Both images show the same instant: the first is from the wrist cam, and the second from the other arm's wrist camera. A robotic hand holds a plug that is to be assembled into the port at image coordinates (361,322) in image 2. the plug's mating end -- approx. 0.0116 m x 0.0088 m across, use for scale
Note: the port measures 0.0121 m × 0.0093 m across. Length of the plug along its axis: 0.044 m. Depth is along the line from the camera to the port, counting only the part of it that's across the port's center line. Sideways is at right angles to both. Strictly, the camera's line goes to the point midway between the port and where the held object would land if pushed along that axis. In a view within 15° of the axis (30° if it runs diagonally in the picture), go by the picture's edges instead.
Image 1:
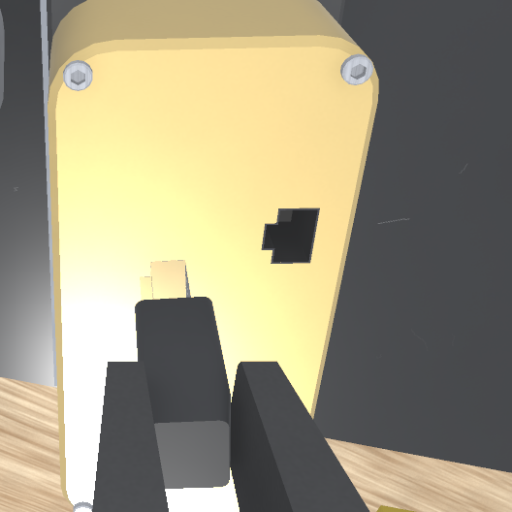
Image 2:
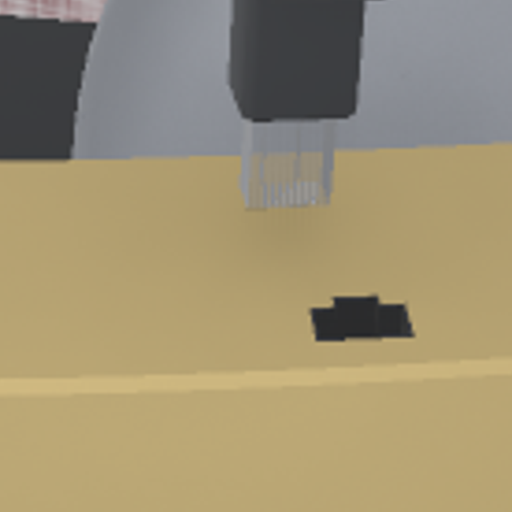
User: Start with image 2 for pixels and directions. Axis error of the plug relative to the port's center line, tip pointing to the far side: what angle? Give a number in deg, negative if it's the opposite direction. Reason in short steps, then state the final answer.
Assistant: If it were straight, the plug would be seen about 59° from end-on
It's seen about 62° from end-on
Its tail end leans 62 - 59 = 3° to the far side, so its tip points to the near side
Final answer: -3
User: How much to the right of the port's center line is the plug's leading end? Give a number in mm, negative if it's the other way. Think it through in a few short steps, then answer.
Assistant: Tip at (284, 197), port at (361, 322)
Gap along the axis ≈ 5.0 mm
Pushed straight in, it lands at (283, 227)
Its miss has a component of 81.9 px left
Scale that way ≈ 7.4 px/mm
Offset = 81.9 / 7.4 = 11.1 mm
Final answer: -11.1
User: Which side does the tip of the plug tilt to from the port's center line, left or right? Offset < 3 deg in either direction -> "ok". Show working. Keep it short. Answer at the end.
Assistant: Tip at (284, 197)
20 mm back along its center line: (293, 66)
If it were straight, that would be at (287, 69)
The difference has a component of 5.6 px right
At about 7.41 px/mm, that's 5.6 / 7.41 = 0.8 mm
Its tail end leans asin(0.8 / 20) = 2° that way, so its tip points left
Final answer: ok
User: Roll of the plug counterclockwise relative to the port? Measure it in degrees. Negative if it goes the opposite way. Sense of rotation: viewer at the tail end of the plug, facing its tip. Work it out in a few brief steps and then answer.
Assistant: Across its tip, its midline runs from (243, 198) to (325, 195)
Matched to the port, that would run from (242, 197) to (325, 197)
So it's rolled about 5° counterclockwise
Final answer: 5
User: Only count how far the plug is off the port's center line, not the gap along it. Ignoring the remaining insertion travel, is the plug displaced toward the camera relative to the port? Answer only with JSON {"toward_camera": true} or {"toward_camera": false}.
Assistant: {"toward_camera": false}
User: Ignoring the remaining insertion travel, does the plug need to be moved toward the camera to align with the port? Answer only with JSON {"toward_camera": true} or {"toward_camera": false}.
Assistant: {"toward_camera": true}
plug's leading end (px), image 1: (168, 285)
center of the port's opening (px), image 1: (294, 236)
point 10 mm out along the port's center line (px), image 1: (307, 266)
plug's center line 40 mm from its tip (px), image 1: (187, 434)
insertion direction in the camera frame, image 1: [0.02, -0.53, 0.85]
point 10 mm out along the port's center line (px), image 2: (365, 257)
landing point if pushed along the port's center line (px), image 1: (166, 270)
